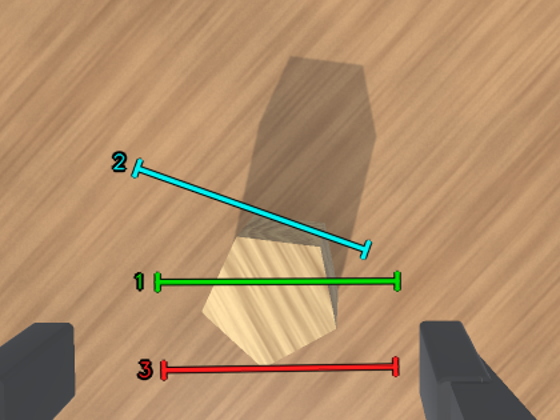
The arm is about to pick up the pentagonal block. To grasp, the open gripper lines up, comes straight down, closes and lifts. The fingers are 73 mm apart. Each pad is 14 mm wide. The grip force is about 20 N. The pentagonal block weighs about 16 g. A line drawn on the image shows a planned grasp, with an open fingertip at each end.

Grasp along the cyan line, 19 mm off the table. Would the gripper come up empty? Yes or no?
Yes
